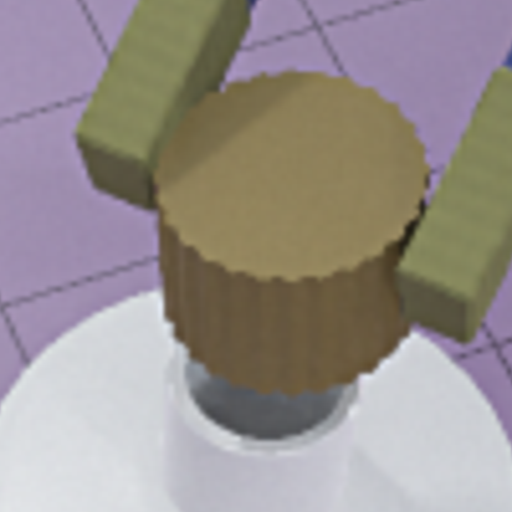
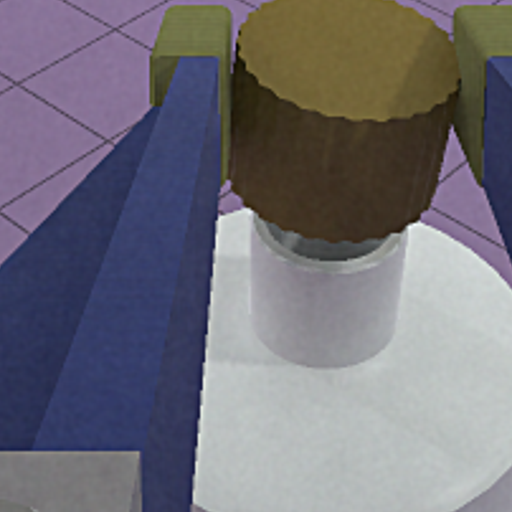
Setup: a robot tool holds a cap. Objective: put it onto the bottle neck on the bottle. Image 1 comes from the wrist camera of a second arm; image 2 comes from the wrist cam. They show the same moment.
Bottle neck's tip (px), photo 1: (265, 373)
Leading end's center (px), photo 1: (291, 291)
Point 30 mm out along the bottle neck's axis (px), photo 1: (289, 178)
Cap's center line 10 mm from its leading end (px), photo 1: (291, 222)
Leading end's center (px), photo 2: (329, 169)
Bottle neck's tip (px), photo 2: (329, 215)
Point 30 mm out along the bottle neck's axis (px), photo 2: (341, 11)
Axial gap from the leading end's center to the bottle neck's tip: 10 mm
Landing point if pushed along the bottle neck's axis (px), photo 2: (326, 233)
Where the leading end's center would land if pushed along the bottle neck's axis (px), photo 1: (283, 352)
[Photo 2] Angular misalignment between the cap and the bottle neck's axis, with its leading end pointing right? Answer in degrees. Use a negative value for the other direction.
-5
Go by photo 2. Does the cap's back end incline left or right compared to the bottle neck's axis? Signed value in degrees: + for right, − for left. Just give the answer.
5
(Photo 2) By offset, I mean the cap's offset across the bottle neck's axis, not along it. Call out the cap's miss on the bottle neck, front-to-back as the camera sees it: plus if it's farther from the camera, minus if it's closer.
-3 mm
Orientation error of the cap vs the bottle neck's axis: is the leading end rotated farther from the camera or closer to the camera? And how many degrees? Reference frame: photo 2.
1° closer
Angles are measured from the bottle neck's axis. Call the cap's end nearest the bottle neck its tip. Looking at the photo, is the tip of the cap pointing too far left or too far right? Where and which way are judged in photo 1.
It's pointing too far right.
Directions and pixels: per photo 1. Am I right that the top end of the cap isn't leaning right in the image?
Yes
